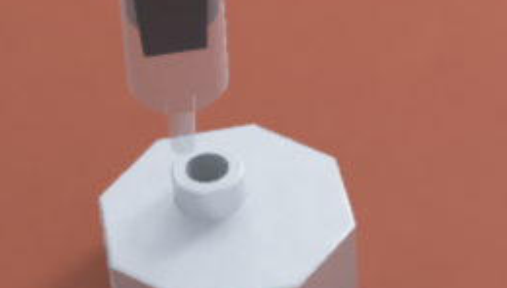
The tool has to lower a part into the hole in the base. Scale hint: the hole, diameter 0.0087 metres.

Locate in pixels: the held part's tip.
(183, 146)
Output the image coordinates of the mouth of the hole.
(207, 167)
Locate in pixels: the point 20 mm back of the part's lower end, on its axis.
(177, 70)
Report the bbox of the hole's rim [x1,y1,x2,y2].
[184, 152, 229, 183]
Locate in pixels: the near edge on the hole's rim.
(208, 182)
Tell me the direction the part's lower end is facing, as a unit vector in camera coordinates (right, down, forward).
[0.01, 0.70, 0.72]
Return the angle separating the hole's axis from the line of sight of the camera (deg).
47 degrees
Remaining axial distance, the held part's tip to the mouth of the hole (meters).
0.0066 m
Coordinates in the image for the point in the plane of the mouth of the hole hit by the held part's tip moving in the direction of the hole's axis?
(186, 171)
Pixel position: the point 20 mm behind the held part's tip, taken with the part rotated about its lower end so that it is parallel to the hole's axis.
(174, 67)
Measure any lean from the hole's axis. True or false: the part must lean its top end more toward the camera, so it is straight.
False
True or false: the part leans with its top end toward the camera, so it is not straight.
True
